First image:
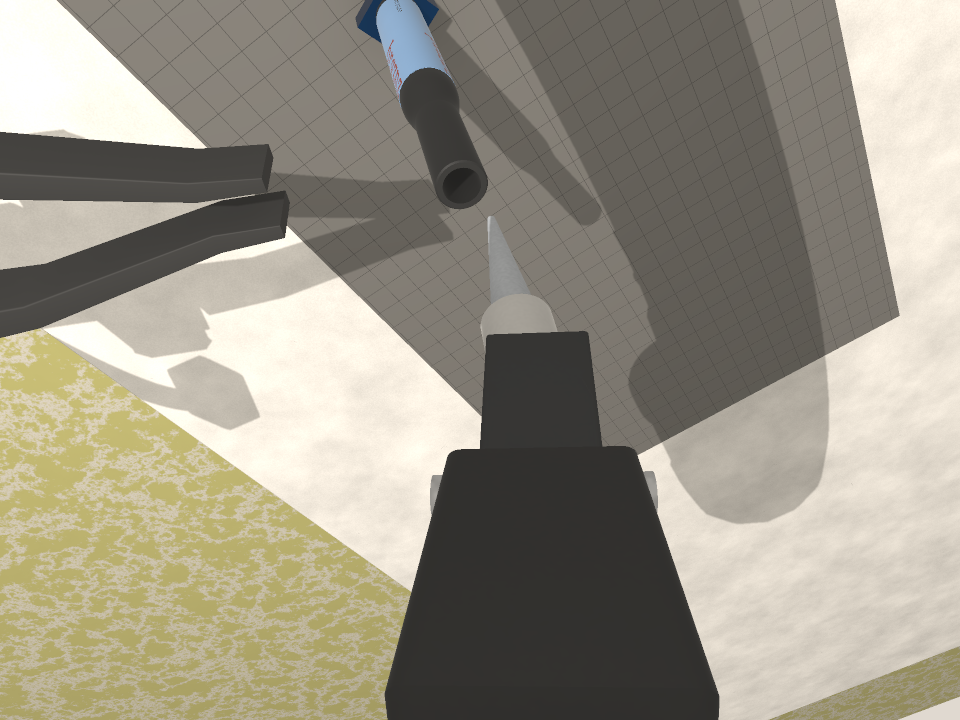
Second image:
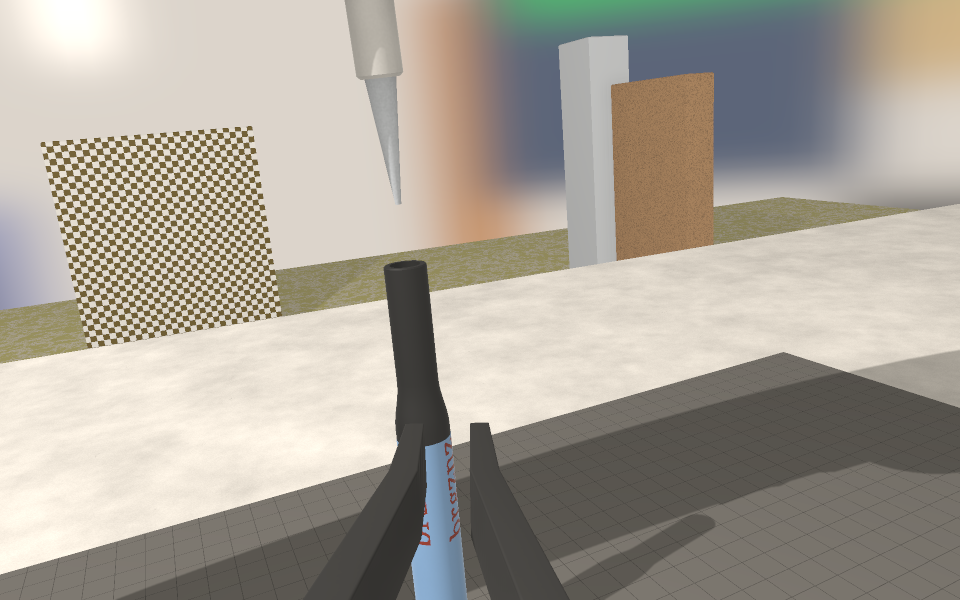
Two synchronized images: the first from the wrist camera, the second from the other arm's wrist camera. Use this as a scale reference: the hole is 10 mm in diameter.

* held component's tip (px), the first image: (491, 219)
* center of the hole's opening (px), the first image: (461, 186)
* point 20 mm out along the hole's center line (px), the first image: (477, 226)
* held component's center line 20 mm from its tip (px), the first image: (502, 267)
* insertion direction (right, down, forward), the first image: [-0.20, -0.66, 0.73]
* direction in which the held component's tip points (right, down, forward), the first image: [-0.11, -0.66, 0.74]
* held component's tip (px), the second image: (398, 204)
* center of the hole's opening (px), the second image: (404, 264)
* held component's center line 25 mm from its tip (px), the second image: (386, 123)
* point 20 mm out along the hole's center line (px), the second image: (398, 201)
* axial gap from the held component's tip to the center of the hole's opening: 1.87 cm
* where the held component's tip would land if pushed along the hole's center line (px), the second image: (404, 262)
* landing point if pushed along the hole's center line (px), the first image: (475, 181)

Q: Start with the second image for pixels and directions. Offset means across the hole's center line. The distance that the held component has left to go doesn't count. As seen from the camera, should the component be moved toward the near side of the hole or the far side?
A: near

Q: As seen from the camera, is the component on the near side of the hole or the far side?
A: far

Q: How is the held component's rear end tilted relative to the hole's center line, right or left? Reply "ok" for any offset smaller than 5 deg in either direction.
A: ok

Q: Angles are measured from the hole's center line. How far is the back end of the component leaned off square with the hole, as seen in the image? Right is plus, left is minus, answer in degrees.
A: -2°

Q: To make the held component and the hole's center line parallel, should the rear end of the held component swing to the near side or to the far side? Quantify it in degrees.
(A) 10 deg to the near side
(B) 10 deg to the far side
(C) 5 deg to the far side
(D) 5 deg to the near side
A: C

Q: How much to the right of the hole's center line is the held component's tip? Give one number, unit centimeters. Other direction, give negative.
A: 0.00
